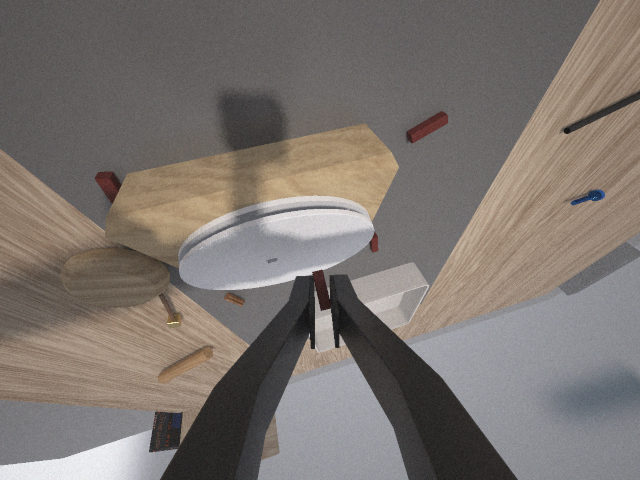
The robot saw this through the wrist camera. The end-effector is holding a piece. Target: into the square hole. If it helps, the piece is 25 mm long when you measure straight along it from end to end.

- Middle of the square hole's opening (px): [272, 260]
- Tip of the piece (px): [317, 271]
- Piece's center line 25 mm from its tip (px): [326, 309]
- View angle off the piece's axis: 81°
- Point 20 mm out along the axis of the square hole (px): [278, 287]
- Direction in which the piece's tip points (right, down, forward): [-0.23, -0.93, 0.29]
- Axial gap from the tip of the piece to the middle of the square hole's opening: 18.4 mm
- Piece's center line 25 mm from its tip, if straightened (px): [327, 308]
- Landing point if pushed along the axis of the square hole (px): [310, 246]
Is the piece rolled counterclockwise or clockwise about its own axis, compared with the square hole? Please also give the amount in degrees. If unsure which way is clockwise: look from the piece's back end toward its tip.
Can't tell exactly from this view: probably between 26° clockwise and 18° counterclockwise. I'd look again from closer, or from another side.
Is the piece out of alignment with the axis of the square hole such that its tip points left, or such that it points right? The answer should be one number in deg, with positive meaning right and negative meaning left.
2
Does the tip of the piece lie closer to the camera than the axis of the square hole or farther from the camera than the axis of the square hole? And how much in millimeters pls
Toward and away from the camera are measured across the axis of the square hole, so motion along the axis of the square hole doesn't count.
Hard to tell from this view: probably between 16.0 mm closer and 6.0 mm closer. I'd look again from closer, or from another side.
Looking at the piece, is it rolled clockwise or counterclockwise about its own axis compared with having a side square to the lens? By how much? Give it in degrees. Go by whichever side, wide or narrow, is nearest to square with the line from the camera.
Hard to tell from this view: probably between 41° clockwise and 4° counterclockwise. A closer look or another angle would help.
